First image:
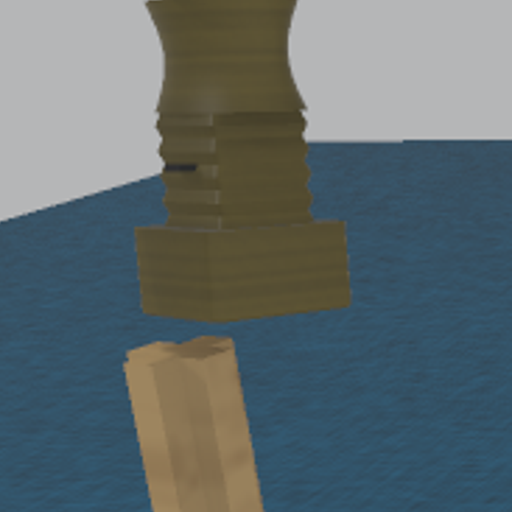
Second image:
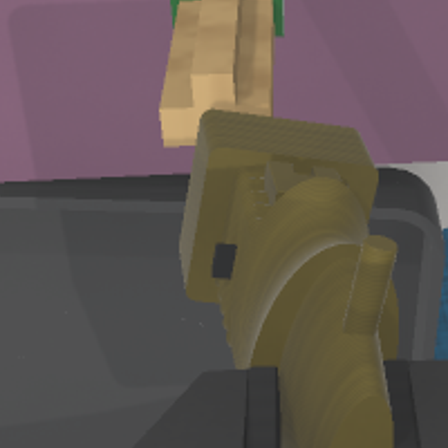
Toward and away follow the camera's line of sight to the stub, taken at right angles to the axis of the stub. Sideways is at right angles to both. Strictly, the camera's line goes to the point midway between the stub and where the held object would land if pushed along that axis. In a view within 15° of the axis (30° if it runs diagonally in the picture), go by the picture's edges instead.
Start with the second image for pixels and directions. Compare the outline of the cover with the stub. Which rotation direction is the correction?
Counterclockwise
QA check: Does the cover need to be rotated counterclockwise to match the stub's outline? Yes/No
Yes
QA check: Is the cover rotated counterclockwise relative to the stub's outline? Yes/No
No
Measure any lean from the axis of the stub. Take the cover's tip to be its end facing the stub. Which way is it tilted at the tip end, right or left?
left
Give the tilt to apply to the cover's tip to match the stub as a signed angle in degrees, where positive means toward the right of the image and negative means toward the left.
+8°
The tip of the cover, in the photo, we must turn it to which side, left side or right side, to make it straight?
right
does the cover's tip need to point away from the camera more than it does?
no
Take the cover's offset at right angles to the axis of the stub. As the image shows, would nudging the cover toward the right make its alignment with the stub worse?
Yes
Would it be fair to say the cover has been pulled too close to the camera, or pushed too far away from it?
pushed
